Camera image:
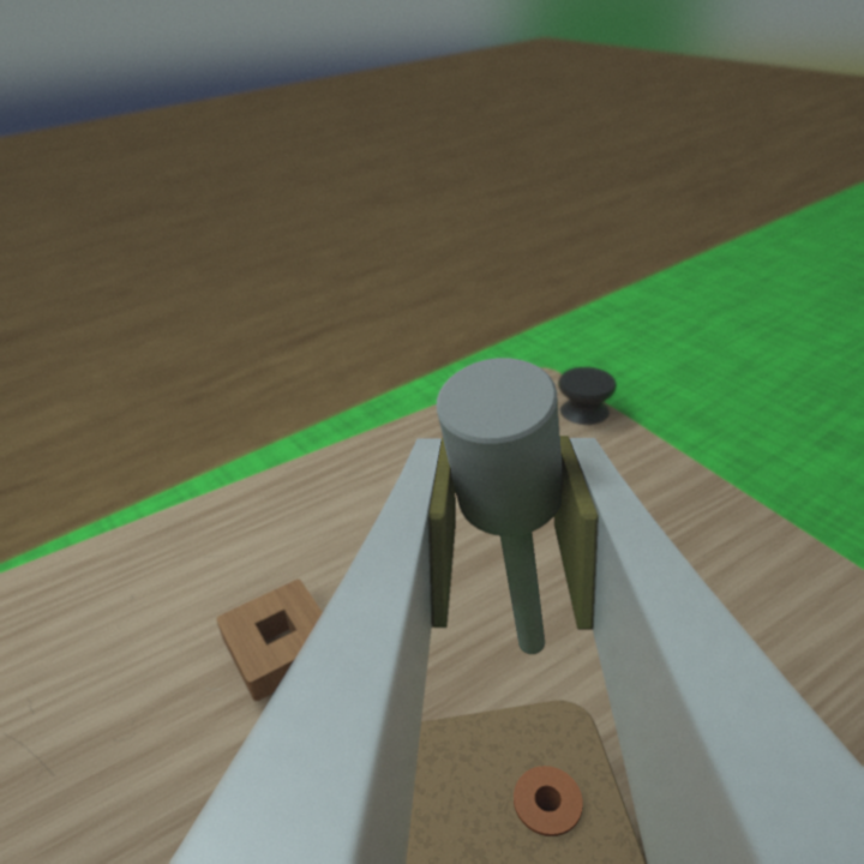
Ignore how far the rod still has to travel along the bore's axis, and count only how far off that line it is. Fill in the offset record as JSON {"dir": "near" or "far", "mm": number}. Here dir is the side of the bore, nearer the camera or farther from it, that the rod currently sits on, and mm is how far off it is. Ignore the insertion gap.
{"dir": "far", "mm": 11}

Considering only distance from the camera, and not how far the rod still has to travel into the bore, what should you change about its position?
Move it closer to the camera

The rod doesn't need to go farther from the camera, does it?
No, it doesn't.

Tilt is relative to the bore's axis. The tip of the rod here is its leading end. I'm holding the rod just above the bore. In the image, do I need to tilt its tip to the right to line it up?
No

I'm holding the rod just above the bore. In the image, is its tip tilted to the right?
Yes

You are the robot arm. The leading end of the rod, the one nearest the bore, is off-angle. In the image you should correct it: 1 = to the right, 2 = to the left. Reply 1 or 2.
2

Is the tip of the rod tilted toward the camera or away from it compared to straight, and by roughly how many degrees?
Away from the camera, 11°

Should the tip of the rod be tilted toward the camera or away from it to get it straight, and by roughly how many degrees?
Toward the camera, 11°

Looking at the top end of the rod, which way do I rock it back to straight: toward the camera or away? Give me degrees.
Away from the camera, 11°

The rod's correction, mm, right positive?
6 mm

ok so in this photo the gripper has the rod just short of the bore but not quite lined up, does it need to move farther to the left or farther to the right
farther to the right
